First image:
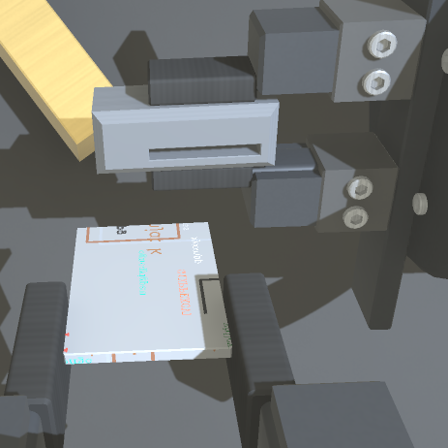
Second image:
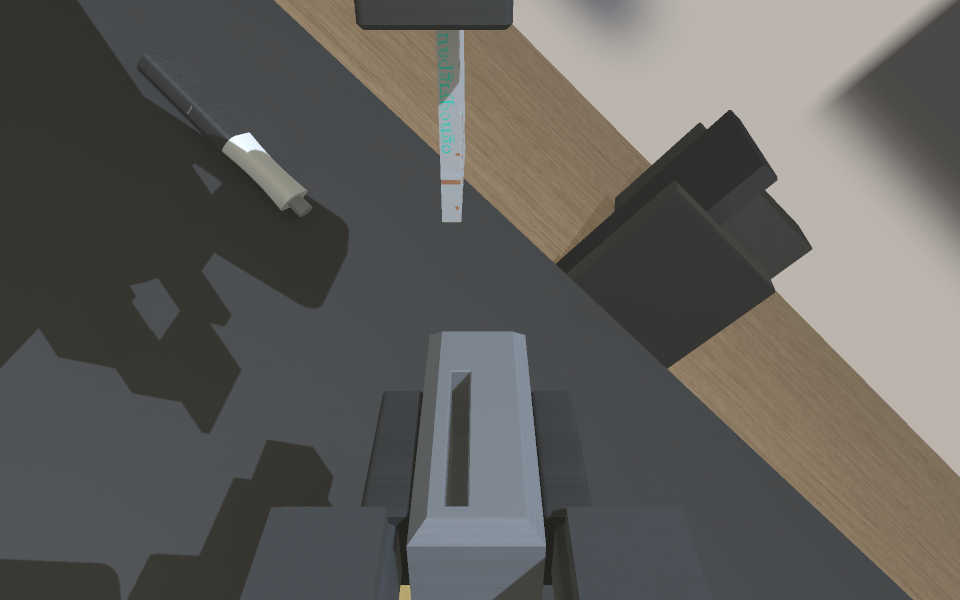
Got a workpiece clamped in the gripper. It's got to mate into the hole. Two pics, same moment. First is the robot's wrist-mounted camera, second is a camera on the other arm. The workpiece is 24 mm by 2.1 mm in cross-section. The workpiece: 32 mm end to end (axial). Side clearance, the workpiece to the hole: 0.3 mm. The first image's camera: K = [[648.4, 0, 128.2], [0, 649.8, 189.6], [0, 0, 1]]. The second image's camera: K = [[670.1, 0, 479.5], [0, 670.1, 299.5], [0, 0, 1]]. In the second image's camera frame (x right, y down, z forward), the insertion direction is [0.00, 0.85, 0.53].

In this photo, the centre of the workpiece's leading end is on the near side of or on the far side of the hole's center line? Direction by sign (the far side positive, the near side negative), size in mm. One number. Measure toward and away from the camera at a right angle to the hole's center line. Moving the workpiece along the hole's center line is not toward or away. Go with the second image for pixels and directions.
14.4

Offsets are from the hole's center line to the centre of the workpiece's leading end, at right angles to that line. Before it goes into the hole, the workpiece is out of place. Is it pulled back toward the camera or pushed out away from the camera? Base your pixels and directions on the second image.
Pushed out

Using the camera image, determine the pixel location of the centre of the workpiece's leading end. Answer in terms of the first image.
(142, 229)

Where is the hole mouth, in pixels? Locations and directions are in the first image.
(204, 152)

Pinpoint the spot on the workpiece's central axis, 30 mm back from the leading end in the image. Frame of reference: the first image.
(147, 346)

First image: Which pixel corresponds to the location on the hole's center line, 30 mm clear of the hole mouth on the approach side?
(222, 229)

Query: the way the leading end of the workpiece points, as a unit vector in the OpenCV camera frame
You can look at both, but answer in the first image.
[0.00, -0.51, 0.86]

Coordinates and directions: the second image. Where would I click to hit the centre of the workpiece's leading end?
(455, 181)

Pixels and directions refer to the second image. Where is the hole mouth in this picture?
(458, 429)

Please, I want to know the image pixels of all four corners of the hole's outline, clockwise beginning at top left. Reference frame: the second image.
(451, 370), (469, 370), (467, 505), (443, 505)

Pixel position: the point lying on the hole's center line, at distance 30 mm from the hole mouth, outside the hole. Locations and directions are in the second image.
(453, 219)

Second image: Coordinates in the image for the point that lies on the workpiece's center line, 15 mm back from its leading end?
(452, 57)

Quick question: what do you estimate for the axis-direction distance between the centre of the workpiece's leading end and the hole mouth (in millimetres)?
28.4 mm

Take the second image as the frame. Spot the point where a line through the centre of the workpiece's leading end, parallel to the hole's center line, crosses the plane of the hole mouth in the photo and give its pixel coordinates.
(458, 361)

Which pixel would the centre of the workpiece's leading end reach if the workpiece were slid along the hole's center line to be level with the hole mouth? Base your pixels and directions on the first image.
(139, 156)
